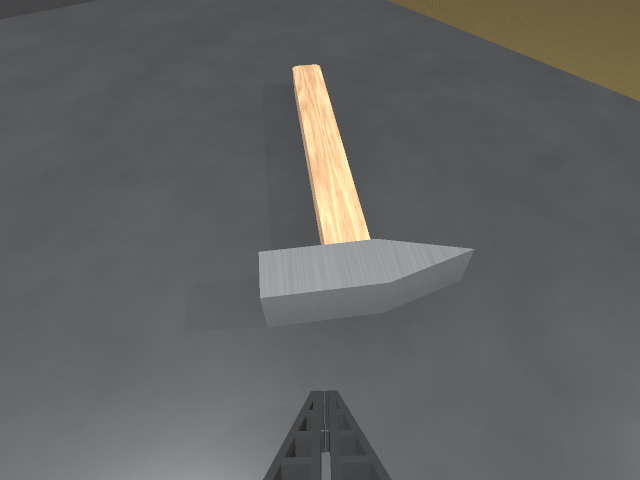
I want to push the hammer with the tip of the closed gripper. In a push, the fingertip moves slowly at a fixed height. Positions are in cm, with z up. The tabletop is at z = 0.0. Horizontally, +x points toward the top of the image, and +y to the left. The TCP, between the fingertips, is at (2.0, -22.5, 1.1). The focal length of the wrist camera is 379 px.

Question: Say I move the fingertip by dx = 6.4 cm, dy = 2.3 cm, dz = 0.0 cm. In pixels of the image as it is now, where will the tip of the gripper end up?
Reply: (278, 274)

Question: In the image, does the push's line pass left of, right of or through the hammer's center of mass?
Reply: Left of it

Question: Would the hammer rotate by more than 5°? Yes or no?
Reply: Yes

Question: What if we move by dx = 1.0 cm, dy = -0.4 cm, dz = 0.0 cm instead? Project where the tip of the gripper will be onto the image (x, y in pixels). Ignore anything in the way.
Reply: (333, 376)
